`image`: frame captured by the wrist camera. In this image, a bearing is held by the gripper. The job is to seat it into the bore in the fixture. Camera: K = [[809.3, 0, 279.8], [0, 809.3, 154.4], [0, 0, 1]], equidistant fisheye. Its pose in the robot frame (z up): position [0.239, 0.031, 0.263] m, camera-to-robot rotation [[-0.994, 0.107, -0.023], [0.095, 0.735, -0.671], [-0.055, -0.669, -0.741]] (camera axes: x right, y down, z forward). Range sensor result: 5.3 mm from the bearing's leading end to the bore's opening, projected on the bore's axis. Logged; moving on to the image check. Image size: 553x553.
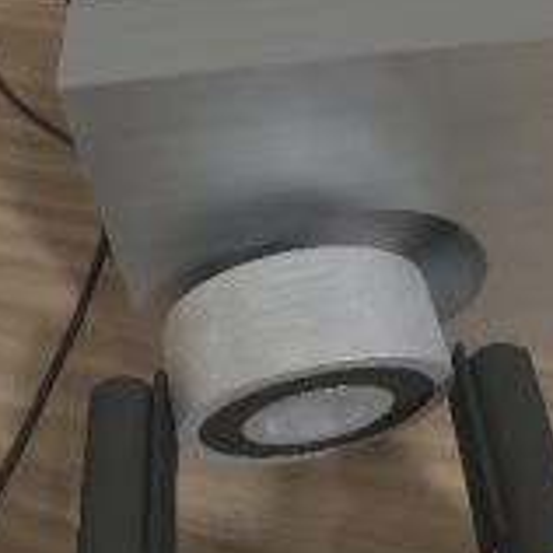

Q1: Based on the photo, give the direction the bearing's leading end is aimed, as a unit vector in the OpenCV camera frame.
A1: [-0.19, -0.77, 0.61]

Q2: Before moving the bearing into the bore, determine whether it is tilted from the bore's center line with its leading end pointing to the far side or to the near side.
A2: Near side

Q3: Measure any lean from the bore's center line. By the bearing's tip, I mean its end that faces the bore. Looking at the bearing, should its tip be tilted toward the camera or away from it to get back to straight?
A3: away

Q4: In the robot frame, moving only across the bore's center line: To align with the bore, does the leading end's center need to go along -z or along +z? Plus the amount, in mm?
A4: 2.6 mm -z

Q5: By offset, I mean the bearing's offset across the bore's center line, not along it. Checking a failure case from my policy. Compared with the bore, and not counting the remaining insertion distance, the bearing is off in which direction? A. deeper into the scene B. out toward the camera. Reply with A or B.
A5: B

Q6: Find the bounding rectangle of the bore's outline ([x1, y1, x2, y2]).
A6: [227, 212, 484, 355]

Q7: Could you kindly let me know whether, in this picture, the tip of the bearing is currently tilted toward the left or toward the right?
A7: The tip is tilted toward the left.

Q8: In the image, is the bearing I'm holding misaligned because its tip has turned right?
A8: No

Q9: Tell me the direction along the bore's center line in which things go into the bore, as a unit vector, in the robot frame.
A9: [0.00, -1.00, 0.00]

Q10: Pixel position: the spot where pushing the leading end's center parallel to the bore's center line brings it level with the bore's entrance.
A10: (292, 293)

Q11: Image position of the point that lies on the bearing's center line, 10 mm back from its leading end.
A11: (308, 373)

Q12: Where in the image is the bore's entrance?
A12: (357, 293)

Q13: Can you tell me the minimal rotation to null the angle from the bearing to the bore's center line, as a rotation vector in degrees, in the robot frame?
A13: [5, 0, -5]

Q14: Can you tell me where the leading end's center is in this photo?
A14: (296, 319)

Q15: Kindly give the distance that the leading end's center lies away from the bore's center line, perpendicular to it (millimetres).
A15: 11.5
